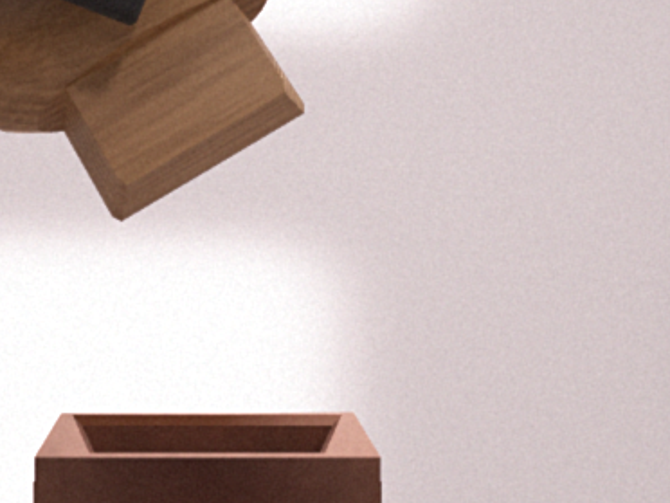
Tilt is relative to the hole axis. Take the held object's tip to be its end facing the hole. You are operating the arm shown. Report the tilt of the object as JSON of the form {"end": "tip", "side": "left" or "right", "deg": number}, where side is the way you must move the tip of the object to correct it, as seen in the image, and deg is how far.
{"end": "tip", "side": "left", "deg": 30}
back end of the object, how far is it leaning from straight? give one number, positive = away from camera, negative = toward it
+15°
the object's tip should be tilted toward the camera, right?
no
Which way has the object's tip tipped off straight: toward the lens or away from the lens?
Toward the lens, by 15°.
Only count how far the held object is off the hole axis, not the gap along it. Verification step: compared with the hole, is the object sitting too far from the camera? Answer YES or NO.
NO
